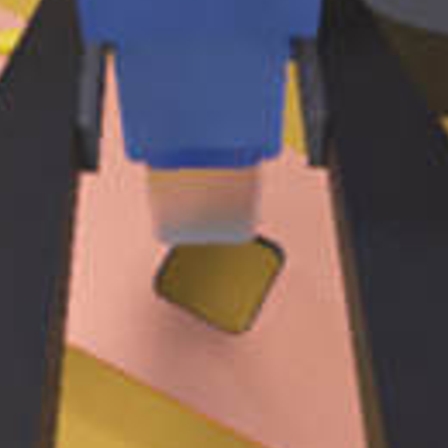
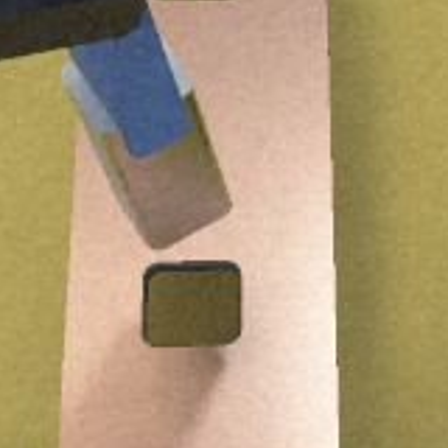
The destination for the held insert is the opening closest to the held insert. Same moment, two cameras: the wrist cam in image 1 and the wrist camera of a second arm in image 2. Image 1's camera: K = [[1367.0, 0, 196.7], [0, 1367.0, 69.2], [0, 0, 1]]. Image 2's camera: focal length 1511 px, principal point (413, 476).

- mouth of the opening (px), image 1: (219, 269)
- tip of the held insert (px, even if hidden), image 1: (204, 193)
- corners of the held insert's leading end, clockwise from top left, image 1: (153, 148), (252, 145), (256, 241), (154, 243)
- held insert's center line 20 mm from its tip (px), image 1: (201, 105)
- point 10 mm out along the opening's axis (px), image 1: (226, 230)
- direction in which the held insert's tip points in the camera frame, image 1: [0.01, 0.43, 0.90]
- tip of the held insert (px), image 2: (174, 201)
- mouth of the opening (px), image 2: (191, 303)
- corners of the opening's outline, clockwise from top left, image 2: (146, 265), (238, 262), (238, 342), (144, 344)
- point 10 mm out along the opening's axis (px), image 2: (180, 253)
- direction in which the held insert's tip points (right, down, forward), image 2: [0.09, 0.43, 0.90]
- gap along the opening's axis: 15.4 mm
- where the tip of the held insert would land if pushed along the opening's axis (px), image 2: (191, 281)
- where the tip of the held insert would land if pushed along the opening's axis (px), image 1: (195, 258)

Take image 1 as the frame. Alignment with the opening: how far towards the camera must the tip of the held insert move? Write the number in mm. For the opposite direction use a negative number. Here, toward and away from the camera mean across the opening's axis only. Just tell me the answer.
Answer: 0.8

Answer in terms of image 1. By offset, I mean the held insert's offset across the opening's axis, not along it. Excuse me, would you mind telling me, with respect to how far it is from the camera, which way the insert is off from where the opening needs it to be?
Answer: Too far from the camera

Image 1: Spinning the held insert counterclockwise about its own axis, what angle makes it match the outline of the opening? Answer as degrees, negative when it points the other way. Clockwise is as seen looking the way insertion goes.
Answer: -29

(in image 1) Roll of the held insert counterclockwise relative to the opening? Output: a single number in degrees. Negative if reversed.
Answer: 29

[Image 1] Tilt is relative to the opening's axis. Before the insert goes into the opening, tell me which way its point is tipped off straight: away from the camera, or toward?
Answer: Away

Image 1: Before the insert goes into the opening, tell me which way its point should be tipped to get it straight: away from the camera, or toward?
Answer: Toward

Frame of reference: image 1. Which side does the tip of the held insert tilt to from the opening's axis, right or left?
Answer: right

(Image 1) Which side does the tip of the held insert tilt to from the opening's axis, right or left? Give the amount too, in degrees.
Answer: 3° right

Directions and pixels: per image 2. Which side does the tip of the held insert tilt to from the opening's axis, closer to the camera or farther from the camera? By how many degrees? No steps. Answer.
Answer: 2° closer

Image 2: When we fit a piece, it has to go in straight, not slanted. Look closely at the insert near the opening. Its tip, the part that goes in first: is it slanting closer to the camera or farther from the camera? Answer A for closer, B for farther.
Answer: A
